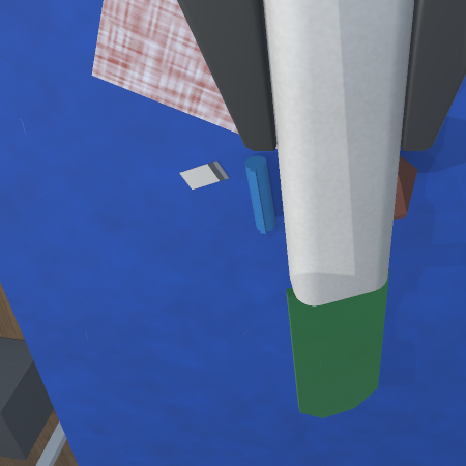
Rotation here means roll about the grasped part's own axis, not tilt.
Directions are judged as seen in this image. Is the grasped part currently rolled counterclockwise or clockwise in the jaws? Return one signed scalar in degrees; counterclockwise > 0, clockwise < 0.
17

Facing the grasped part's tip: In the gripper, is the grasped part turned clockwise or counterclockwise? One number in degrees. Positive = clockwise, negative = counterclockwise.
17

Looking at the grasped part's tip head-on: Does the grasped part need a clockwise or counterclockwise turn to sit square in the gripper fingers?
Counterclockwise

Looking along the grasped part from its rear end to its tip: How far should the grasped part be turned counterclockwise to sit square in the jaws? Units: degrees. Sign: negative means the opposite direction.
-17

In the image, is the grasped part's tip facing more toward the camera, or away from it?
Away
